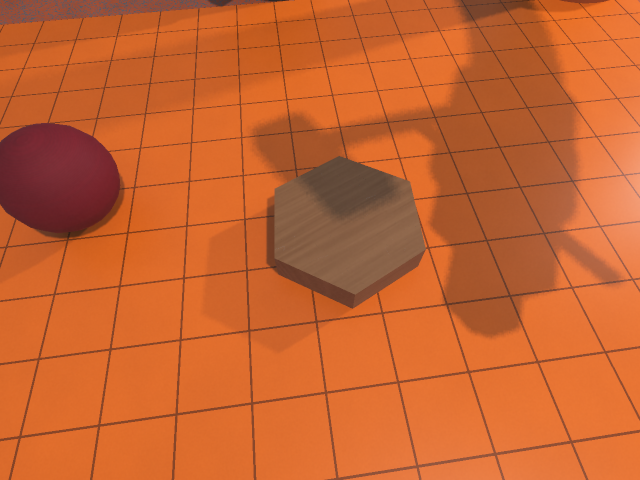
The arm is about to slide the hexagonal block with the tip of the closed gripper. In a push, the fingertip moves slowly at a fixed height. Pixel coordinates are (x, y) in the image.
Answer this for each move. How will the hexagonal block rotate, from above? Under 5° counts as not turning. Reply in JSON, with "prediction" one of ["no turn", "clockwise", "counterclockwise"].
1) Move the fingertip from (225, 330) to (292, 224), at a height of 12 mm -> {"prediction": "clockwise"}
